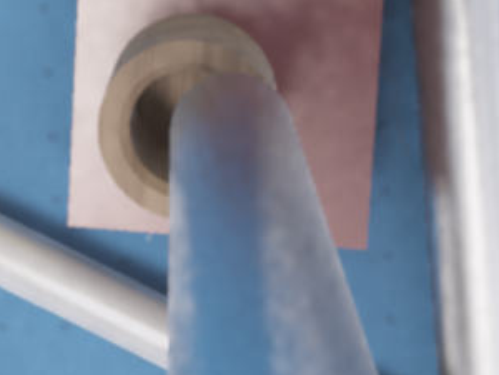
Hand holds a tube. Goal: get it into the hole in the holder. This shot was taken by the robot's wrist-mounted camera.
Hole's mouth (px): (188, 131)
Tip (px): (232, 132)
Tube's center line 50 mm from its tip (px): (254, 279)
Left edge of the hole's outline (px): (128, 127)
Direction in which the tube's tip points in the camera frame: [0.07, -0.08, 0.99]
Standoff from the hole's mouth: 7 mm
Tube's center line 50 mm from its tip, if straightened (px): (234, 283)
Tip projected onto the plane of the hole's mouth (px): (231, 117)

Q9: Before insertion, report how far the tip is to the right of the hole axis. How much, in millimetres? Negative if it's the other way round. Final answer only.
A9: 6

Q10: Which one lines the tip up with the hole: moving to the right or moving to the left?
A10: Left

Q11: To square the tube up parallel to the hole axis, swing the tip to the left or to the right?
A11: Right

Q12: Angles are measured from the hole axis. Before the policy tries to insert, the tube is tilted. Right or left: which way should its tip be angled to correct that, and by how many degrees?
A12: Right, 2 degrees

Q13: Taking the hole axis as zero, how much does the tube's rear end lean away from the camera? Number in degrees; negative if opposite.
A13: -1

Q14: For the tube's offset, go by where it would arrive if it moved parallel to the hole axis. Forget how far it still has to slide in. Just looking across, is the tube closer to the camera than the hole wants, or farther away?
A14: closer
